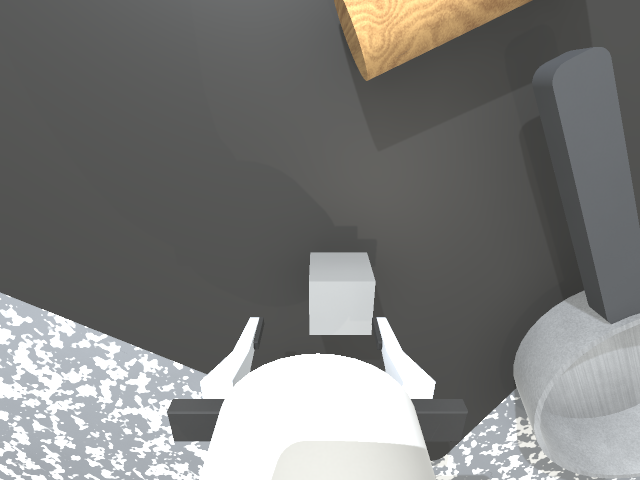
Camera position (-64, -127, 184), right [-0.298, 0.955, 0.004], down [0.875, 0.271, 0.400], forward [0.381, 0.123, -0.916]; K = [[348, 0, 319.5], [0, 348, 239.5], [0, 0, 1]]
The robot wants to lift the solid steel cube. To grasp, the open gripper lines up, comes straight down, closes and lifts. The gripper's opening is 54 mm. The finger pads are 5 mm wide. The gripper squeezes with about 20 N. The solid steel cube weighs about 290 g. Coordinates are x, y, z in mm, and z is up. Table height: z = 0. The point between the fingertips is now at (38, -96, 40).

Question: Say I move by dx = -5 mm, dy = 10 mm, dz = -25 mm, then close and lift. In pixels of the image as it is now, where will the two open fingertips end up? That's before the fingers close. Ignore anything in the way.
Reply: (289, 289) and (384, 289)

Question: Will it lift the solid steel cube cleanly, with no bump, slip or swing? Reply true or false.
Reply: true
